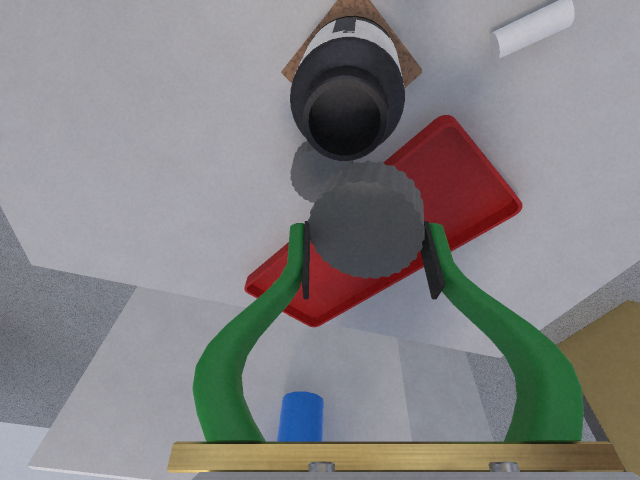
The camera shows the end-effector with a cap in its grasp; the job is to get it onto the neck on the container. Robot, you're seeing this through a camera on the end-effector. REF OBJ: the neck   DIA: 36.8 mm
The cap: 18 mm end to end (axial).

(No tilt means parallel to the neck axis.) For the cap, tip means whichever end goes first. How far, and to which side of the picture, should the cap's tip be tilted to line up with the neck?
8° to the left
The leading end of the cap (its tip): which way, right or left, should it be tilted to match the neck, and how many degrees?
Left, 8°
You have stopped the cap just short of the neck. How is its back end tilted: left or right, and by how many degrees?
Left, 8°
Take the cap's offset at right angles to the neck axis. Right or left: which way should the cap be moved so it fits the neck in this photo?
left
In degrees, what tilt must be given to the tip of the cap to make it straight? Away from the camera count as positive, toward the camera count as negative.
-10°
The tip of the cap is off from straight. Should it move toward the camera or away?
toward
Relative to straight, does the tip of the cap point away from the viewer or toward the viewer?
away
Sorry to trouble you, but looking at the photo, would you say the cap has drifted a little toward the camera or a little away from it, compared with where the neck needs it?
away
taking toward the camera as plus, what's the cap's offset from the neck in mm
-23.3 mm
